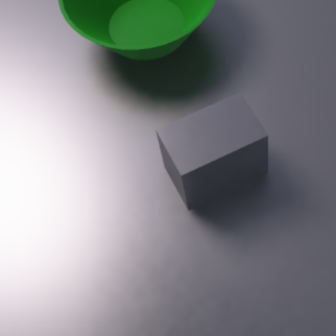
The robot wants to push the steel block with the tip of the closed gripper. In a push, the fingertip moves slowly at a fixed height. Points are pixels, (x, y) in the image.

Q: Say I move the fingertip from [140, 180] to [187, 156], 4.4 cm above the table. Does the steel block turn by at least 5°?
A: No
